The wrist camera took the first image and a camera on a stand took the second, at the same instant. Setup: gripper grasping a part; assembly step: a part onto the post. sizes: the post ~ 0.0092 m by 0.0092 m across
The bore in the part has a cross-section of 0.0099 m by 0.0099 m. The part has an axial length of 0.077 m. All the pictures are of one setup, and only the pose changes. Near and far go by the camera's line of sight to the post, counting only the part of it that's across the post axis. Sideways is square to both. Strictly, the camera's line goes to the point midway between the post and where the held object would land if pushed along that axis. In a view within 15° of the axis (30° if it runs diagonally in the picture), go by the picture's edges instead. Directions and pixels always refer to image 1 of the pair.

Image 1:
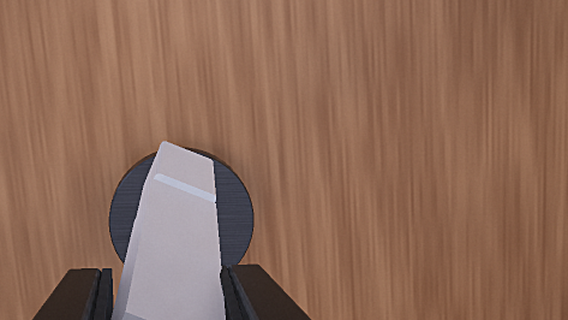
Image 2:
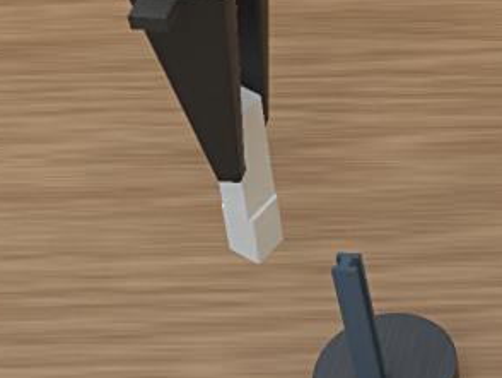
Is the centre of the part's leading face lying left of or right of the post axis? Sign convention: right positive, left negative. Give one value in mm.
+6.0

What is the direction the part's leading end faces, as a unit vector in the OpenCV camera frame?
[0.06, -0.28, 0.96]

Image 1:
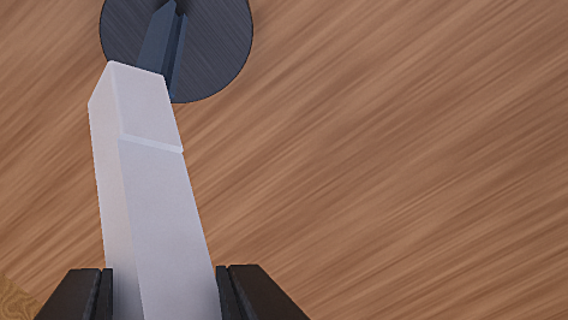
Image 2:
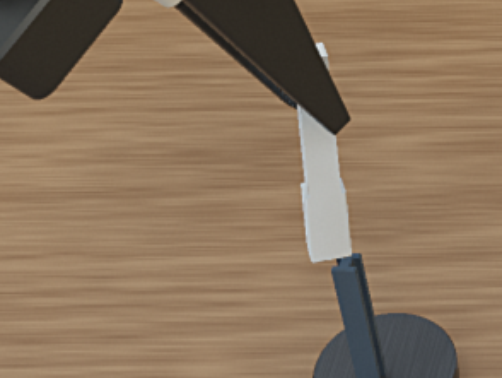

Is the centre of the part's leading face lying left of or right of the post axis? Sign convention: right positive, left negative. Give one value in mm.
-6.4

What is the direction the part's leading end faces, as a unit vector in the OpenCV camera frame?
[-0.15, -0.68, 0.72]

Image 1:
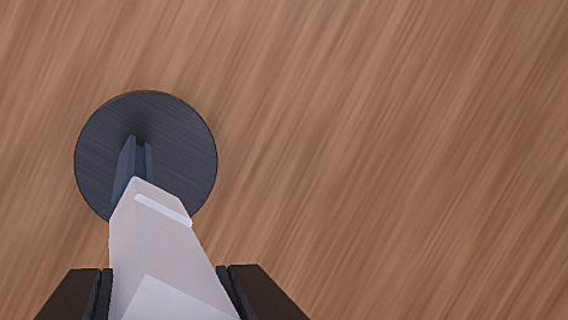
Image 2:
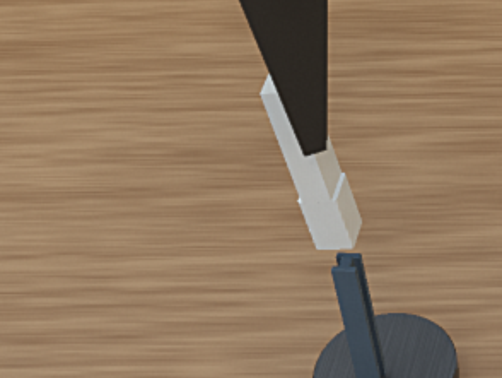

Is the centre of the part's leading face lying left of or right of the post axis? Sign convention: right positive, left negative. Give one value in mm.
+3.5

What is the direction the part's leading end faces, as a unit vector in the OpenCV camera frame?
[-0.07, -0.09, 0.99]

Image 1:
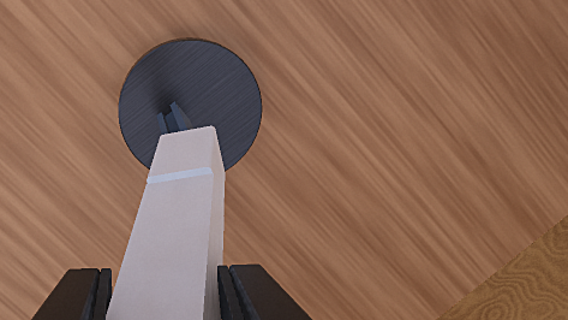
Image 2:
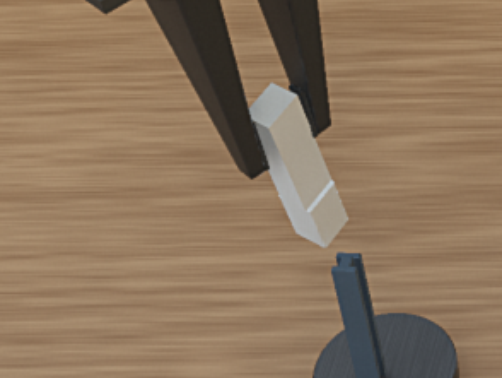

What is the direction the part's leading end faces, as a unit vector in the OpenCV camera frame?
[0.12, -0.37, 0.92]
